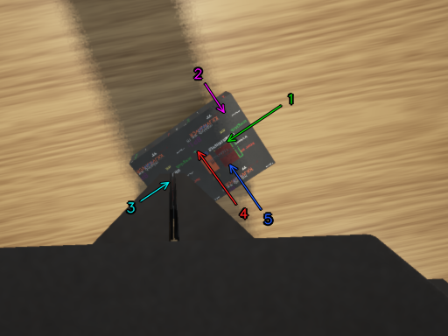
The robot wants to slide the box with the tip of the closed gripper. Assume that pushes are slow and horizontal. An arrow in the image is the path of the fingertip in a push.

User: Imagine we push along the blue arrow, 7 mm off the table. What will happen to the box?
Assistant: It slides, and turns counterclockwise by about 15° (seen from above).
